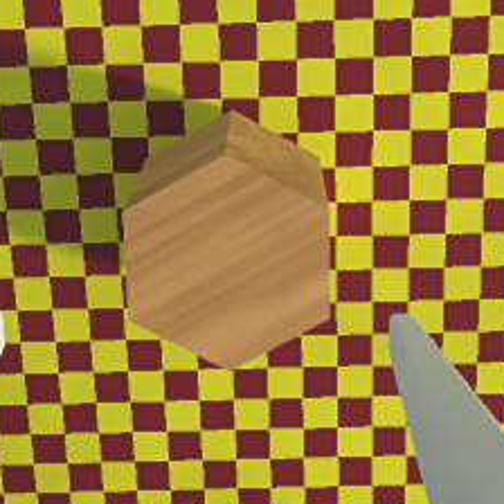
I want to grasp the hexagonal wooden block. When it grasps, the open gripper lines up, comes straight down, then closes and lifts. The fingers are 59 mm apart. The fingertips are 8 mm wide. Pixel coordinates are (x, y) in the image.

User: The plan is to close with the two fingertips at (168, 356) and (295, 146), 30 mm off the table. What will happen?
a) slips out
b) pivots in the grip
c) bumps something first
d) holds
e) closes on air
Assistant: d
